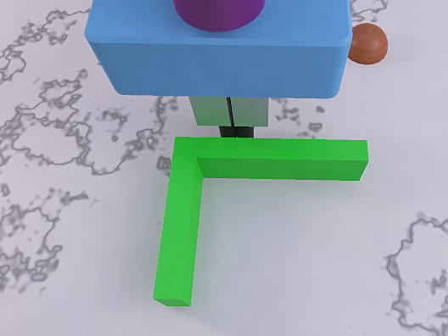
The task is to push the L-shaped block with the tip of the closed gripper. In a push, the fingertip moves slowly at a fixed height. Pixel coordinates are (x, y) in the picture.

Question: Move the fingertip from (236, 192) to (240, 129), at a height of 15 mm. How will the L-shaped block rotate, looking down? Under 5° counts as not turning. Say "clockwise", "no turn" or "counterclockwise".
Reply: no turn
